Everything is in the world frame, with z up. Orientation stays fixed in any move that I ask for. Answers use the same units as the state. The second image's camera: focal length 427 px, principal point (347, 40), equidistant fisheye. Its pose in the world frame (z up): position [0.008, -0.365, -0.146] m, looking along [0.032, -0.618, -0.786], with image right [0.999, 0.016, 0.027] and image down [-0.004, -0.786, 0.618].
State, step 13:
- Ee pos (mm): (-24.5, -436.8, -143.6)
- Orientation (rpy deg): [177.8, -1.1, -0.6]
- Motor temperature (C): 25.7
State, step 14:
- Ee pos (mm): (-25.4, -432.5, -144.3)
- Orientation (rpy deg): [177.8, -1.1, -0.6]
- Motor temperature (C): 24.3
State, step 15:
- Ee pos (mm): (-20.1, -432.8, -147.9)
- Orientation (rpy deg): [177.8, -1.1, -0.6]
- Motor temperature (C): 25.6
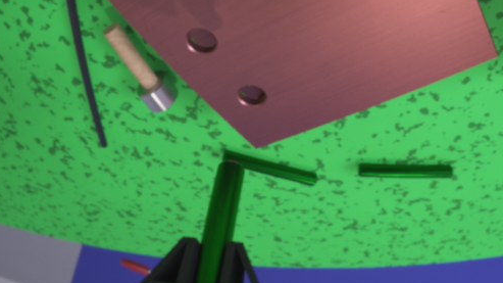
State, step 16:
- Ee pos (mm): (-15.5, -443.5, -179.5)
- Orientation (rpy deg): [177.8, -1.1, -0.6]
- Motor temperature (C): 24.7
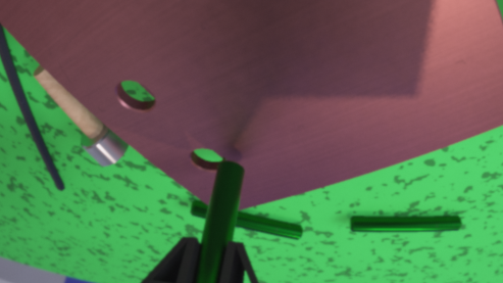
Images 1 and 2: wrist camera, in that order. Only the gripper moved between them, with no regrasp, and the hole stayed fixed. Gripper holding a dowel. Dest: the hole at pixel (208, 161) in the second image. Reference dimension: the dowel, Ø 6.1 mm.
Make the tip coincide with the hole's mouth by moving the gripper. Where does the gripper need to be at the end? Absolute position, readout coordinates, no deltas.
(-21.8, -444.9, -181.7)
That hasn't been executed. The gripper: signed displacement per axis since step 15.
(4.6, -10.7, -31.6)
